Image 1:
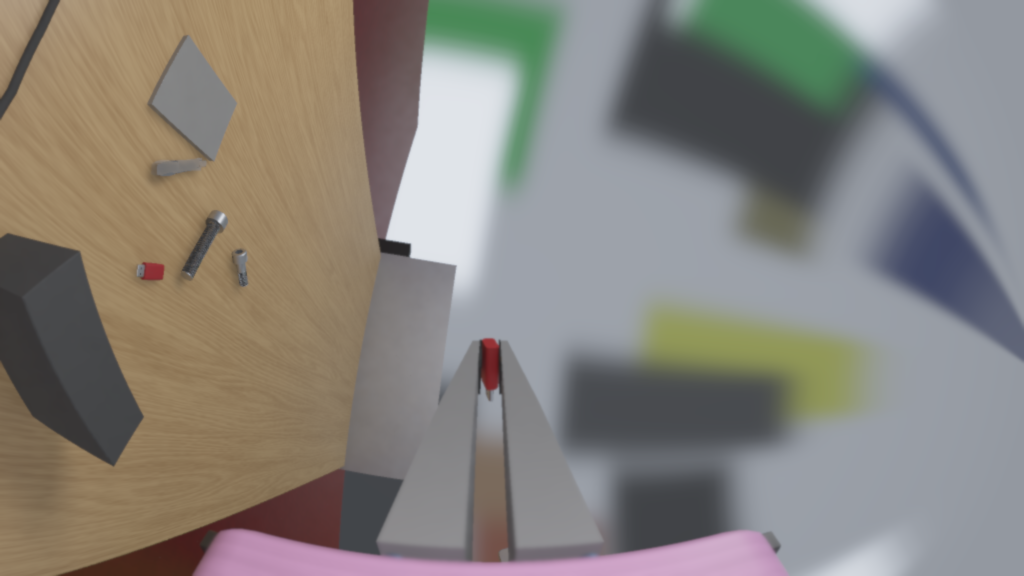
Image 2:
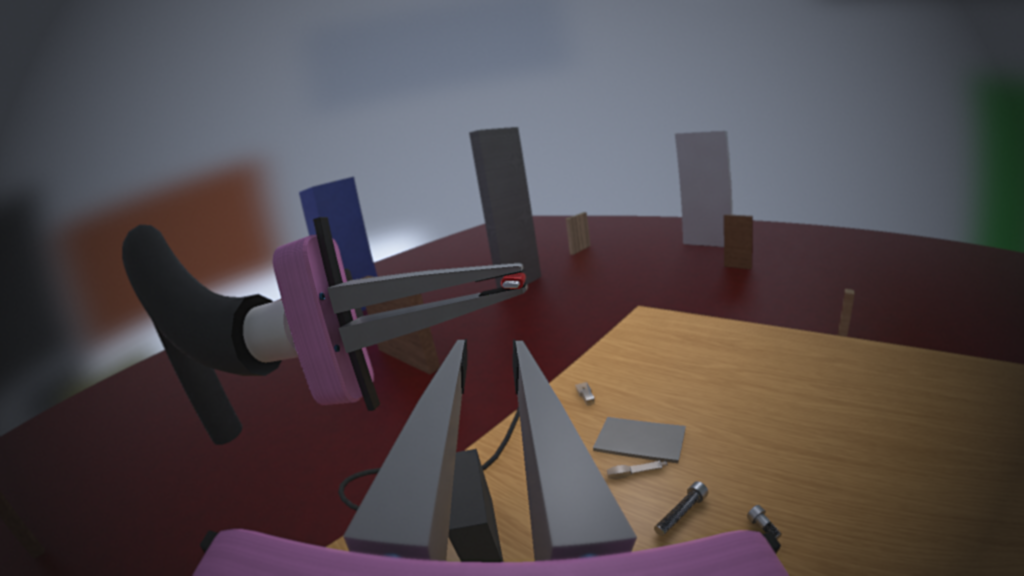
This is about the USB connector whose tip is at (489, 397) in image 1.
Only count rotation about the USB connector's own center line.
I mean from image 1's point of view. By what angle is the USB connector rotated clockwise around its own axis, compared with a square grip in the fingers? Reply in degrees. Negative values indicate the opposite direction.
-14
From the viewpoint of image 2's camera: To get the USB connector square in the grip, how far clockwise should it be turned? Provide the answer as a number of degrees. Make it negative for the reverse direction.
-14
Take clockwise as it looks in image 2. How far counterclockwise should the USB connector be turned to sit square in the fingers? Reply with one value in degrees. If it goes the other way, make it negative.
+14
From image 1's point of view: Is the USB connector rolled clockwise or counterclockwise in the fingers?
counterclockwise
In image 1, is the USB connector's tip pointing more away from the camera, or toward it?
away
